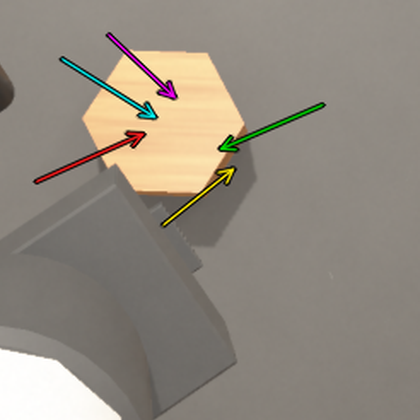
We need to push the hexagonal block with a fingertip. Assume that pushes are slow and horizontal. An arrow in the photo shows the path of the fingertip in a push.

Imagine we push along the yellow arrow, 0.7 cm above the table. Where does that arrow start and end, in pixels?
From (163, 224) to (233, 169)

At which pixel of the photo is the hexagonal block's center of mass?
(167, 125)

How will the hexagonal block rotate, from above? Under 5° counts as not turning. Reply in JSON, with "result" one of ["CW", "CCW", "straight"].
{"result": "CCW"}
